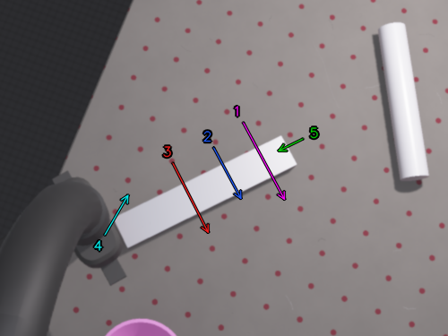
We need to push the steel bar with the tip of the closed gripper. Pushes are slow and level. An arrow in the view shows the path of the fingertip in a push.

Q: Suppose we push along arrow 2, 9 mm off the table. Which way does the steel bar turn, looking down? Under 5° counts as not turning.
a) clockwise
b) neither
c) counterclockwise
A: a
